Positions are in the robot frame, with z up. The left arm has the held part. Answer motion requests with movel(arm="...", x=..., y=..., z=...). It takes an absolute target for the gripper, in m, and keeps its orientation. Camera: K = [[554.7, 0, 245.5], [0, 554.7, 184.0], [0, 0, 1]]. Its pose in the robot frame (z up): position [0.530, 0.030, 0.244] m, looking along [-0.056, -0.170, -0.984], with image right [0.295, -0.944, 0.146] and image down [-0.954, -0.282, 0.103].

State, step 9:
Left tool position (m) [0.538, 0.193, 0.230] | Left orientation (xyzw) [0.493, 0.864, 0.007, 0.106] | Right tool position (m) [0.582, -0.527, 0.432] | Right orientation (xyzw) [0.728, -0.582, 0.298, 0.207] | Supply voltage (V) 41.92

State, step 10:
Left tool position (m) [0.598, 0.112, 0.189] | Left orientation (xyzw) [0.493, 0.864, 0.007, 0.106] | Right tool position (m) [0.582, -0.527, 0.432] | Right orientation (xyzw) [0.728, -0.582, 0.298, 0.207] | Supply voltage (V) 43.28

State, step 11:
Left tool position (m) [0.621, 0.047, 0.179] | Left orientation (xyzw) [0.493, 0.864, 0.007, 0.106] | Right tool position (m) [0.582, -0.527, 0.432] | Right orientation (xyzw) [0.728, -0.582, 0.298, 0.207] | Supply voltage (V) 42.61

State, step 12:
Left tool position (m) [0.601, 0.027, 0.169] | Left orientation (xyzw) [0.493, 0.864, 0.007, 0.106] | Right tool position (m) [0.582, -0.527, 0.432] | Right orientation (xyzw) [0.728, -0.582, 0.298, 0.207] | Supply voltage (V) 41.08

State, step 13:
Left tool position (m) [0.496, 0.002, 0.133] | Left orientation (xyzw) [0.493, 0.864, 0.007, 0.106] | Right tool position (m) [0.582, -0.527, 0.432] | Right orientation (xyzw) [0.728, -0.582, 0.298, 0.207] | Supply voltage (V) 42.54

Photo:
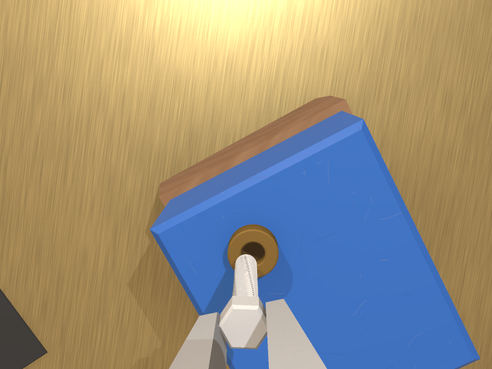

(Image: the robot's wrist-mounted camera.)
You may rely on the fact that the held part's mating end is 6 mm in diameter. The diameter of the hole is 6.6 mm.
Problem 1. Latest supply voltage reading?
42.54 V
